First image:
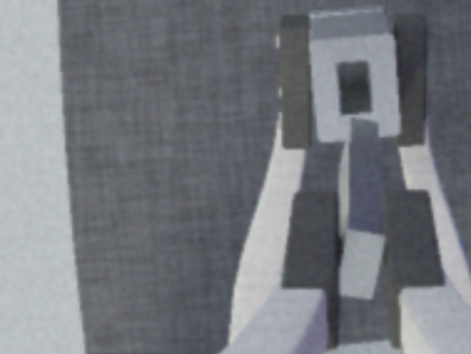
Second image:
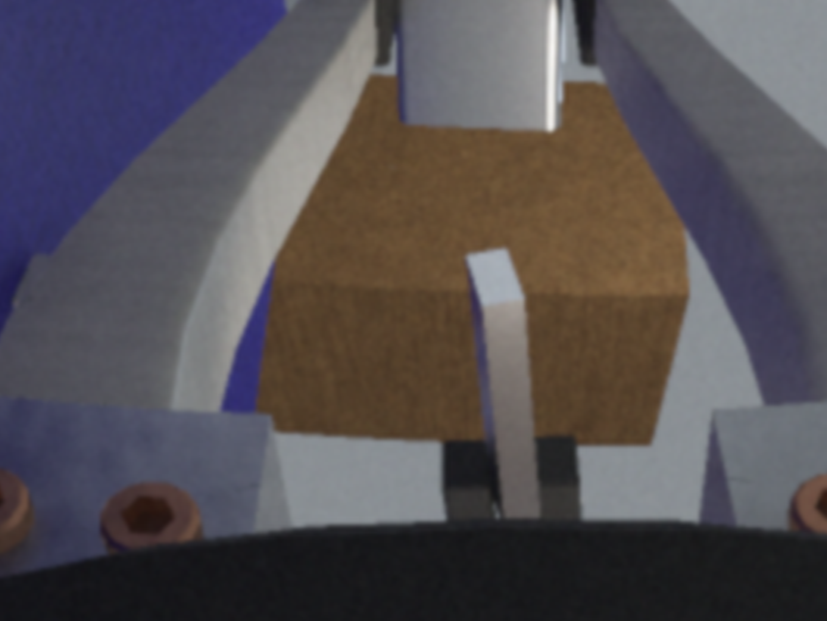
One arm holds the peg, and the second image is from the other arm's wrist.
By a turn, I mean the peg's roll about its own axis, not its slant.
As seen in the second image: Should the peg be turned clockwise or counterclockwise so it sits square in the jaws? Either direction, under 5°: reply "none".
Clockwise
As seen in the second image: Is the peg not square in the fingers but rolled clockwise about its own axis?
No
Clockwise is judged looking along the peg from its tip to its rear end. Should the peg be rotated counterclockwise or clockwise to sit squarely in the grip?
Clockwise
